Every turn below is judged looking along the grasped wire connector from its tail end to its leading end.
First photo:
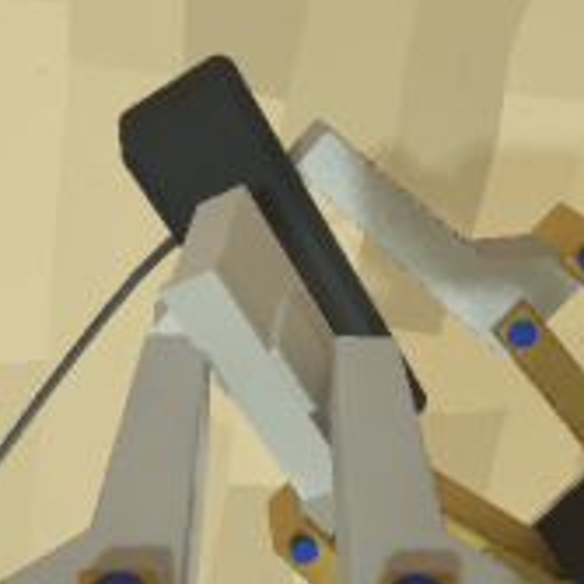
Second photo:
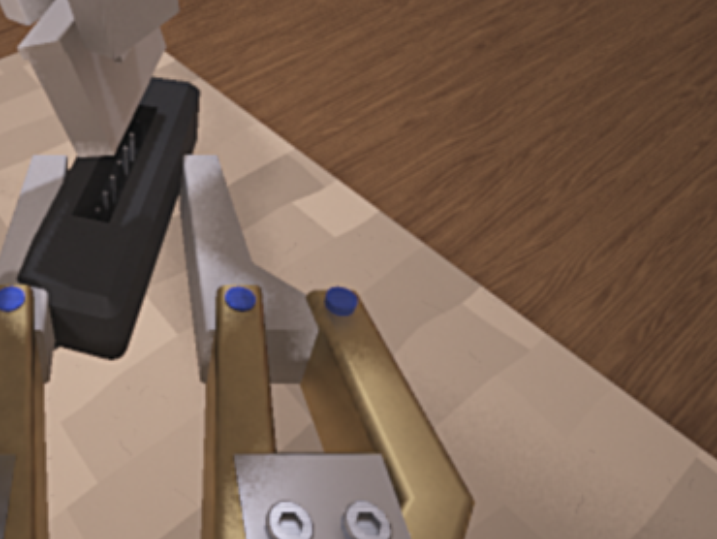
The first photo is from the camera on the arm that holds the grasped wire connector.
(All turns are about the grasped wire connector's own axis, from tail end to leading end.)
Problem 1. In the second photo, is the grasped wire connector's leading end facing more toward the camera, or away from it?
away
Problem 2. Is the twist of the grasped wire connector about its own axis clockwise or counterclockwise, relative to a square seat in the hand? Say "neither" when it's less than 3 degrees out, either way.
counterclockwise
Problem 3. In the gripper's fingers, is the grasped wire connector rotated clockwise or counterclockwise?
counterclockwise
